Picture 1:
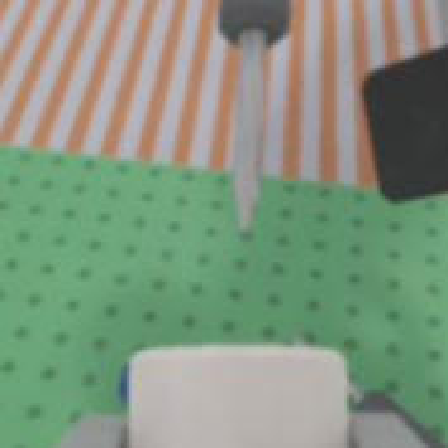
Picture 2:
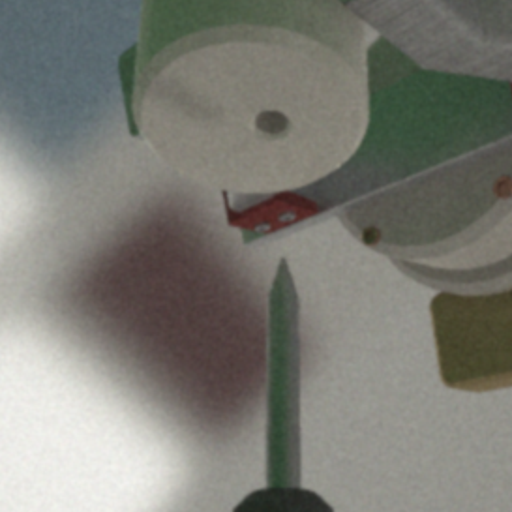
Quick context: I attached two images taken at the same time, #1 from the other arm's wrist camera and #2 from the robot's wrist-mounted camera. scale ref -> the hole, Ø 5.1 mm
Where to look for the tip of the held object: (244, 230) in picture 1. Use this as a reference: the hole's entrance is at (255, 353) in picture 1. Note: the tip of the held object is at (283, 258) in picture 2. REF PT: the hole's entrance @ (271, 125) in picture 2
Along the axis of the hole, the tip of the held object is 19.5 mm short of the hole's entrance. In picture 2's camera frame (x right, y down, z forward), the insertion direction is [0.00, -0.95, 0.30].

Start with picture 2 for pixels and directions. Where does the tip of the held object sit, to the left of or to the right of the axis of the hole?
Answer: Right
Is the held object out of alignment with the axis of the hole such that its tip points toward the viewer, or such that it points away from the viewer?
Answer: Away
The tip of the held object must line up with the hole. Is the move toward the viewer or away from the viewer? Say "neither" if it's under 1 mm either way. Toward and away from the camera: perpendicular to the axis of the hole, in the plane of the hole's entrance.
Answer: Toward
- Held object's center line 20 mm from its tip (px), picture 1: (249, 118)
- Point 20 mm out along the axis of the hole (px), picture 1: (253, 235)
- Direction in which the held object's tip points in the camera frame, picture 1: [-0.05, 0.97, -0.22]
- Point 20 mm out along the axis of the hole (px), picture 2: (269, 244)
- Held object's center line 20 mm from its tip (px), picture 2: (283, 383)
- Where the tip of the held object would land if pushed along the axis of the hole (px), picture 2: (283, 147)
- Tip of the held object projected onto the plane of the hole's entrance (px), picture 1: (245, 351)
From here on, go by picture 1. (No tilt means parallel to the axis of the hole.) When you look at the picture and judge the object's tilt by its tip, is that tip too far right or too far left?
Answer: The tip is too far left.
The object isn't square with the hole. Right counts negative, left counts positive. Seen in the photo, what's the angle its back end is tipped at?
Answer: -3°
